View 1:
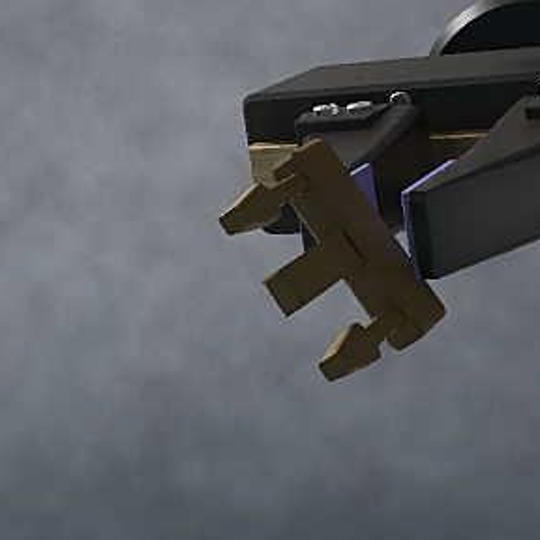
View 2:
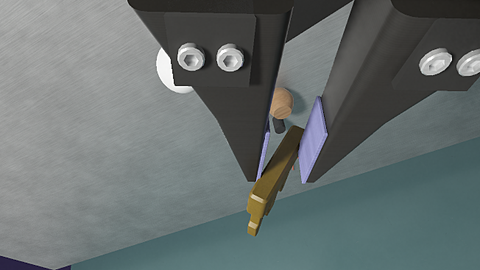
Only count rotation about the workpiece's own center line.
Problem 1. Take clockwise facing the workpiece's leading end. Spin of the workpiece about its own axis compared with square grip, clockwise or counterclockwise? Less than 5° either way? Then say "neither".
Counterclockwise
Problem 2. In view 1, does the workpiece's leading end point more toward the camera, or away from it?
Toward
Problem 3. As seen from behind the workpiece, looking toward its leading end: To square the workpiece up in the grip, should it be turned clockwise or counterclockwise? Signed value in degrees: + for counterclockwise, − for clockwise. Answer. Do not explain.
30
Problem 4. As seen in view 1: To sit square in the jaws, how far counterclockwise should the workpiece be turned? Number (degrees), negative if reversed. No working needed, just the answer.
-30
